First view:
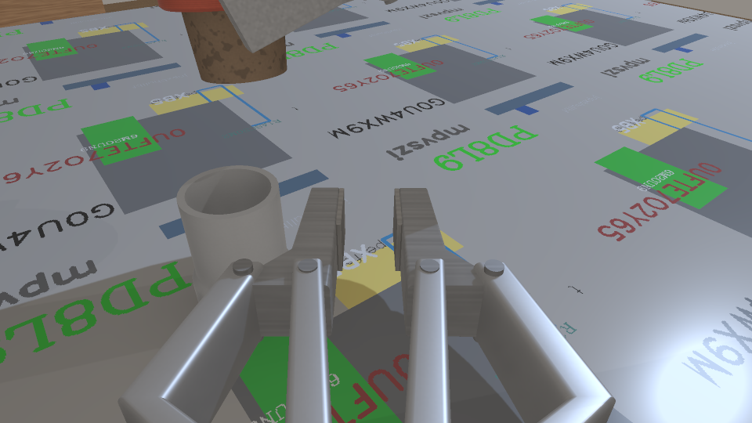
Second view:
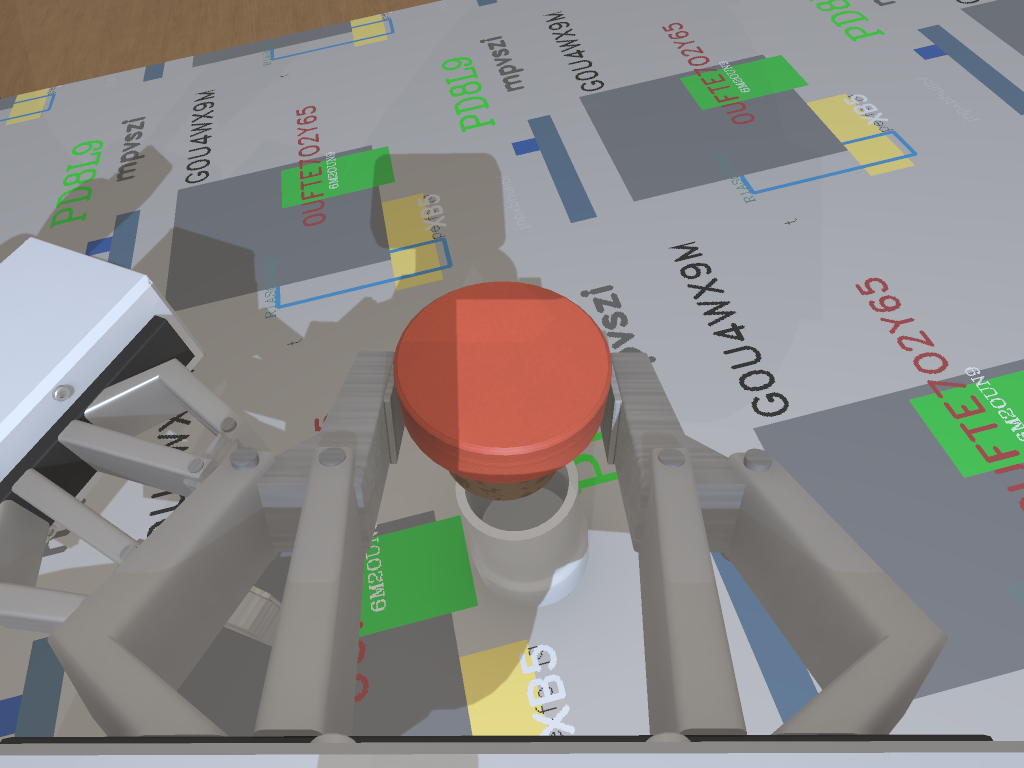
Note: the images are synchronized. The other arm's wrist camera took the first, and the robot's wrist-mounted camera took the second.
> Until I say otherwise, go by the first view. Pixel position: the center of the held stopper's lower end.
(244, 72)
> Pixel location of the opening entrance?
(228, 190)
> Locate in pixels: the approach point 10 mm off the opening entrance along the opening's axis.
(224, 168)
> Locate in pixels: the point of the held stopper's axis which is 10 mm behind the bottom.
(239, 43)
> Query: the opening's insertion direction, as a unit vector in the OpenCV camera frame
[0.00, 0.82, 0.58]
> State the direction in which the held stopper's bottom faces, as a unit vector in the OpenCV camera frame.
[0.05, 0.87, 0.48]
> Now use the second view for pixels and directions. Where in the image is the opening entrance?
(516, 481)
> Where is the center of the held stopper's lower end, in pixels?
(502, 446)
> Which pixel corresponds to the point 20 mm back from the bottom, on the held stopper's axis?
(502, 401)
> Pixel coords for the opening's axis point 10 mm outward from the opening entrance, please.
(513, 466)
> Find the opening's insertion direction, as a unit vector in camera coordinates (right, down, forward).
[0.11, 0.58, 0.81]
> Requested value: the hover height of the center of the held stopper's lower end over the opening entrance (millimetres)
45
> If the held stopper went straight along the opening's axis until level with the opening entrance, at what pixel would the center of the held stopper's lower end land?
(520, 520)
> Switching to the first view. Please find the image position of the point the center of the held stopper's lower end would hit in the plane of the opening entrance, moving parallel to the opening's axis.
(261, 181)
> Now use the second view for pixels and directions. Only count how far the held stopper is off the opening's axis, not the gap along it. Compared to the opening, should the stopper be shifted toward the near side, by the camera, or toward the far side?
Toward the far side, 13 mm.
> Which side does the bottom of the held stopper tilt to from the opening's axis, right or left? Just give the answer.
left
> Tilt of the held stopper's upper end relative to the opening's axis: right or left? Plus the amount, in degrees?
7° right
